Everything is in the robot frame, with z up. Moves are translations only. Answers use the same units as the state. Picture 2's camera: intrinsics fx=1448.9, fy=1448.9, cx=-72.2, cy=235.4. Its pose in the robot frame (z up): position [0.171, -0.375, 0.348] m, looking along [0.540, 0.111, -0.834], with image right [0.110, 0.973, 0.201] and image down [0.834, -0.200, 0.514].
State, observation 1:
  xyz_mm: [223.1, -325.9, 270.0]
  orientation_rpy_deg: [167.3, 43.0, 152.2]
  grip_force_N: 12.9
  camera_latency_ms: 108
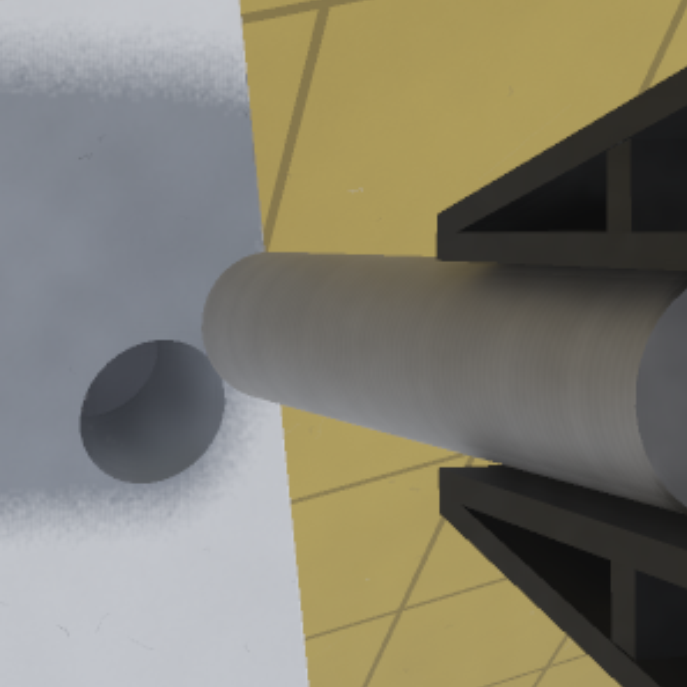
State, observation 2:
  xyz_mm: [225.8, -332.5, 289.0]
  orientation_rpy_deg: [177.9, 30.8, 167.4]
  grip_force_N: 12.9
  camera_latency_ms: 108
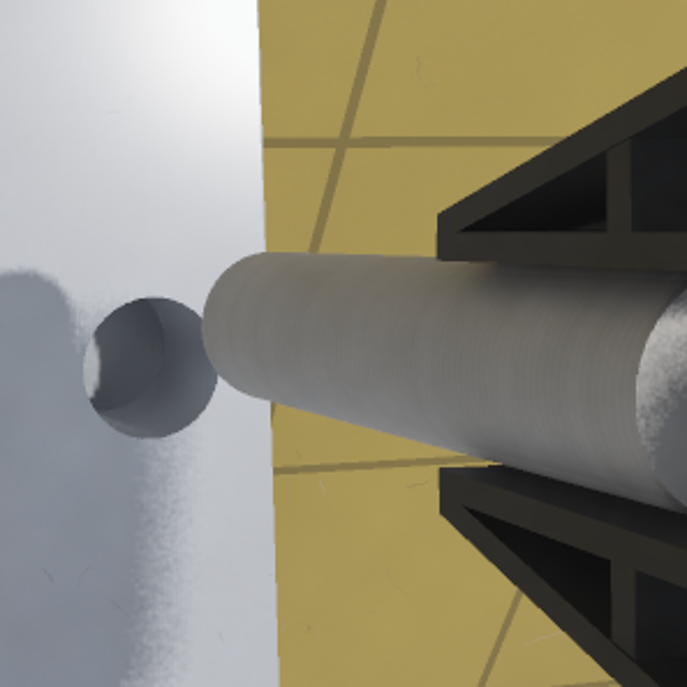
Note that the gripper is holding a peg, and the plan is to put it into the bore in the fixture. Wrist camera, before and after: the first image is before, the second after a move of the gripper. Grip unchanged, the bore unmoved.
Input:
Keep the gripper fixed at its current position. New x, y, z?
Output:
[225.8, -332.5, 289.0]

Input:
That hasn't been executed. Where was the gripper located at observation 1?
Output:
[223.1, -325.9, 270.0]

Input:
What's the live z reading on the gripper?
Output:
289.0 mm

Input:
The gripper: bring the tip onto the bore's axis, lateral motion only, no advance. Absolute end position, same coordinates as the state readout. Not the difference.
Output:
[232.5, -334.0, 292.5]
